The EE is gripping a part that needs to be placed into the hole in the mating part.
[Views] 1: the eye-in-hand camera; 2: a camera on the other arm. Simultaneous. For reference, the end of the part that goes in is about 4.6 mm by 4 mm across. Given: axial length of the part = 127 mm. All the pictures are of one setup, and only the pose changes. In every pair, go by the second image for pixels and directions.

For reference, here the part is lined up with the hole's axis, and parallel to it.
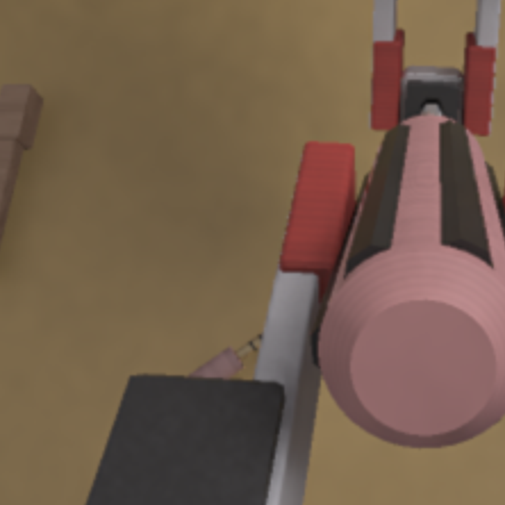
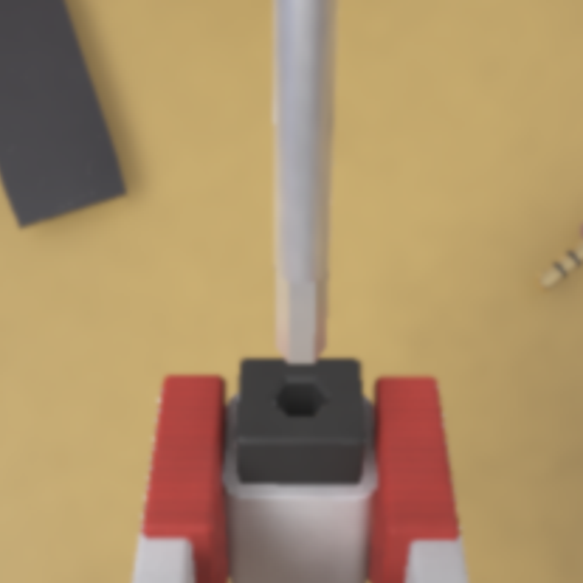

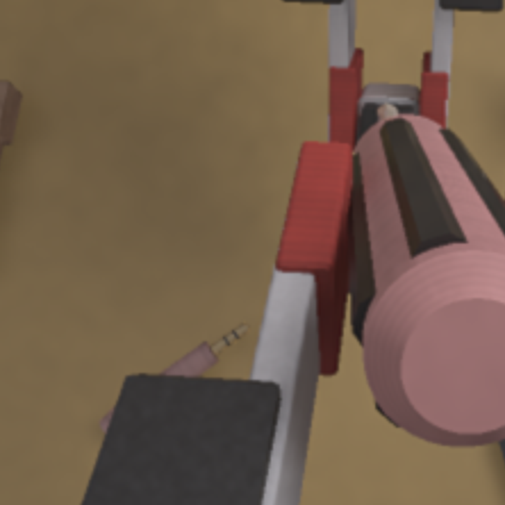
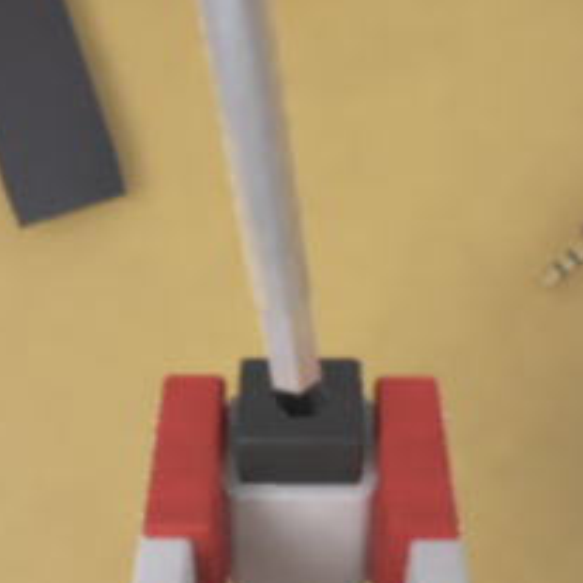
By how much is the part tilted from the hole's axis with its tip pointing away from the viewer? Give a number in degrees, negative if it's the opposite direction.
4
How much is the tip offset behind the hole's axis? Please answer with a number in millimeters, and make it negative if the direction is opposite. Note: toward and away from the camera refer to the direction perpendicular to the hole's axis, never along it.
-7.3
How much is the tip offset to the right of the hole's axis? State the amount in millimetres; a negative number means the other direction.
-0.5
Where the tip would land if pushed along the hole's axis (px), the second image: (294, 454)
